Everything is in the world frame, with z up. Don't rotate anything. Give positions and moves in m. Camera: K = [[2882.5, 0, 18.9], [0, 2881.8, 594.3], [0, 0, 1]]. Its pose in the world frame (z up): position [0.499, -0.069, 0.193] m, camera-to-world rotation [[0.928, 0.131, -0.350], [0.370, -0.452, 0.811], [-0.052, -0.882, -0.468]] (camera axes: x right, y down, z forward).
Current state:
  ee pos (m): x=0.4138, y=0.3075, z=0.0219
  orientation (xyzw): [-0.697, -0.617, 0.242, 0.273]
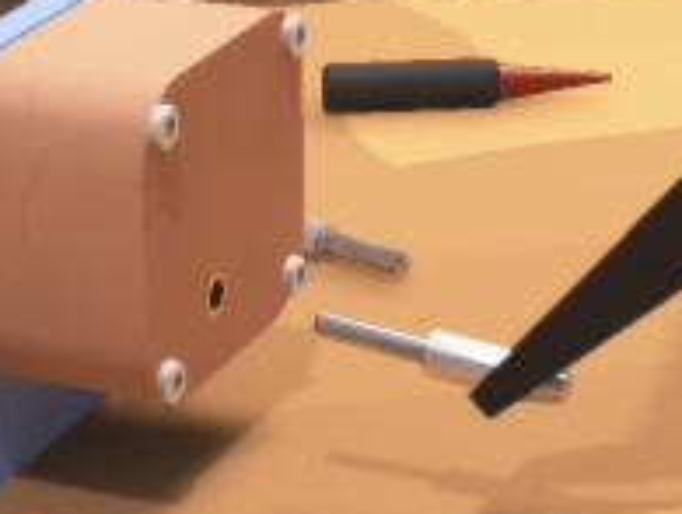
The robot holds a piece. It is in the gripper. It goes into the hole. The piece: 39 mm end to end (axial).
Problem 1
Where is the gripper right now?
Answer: x=0.4138, y=0.3075, z=0.0219
